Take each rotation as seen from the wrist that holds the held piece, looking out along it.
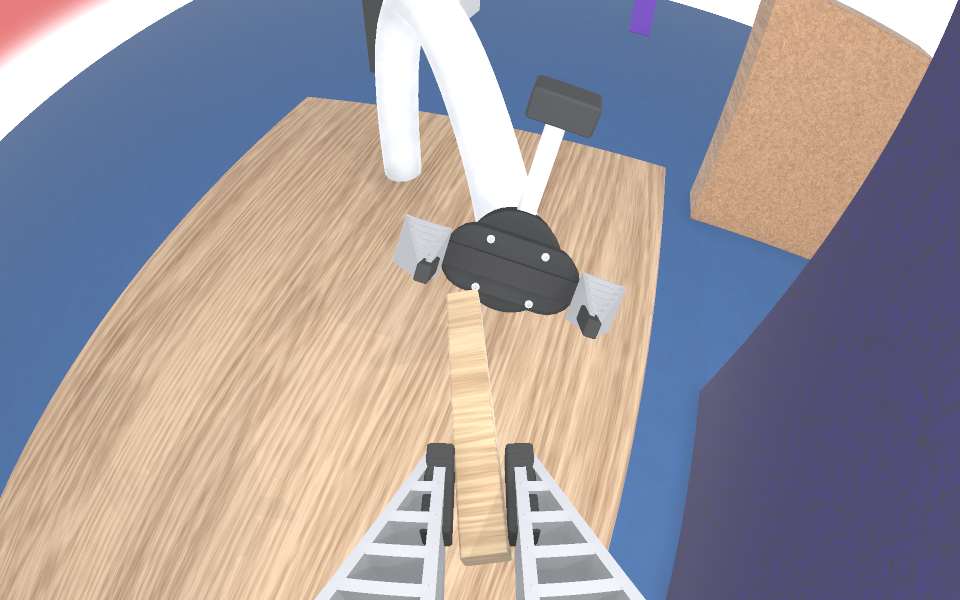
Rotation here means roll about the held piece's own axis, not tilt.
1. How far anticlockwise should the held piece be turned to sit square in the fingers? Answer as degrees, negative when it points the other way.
-9
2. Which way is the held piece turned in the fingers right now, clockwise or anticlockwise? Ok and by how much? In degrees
Anticlockwise, 9°
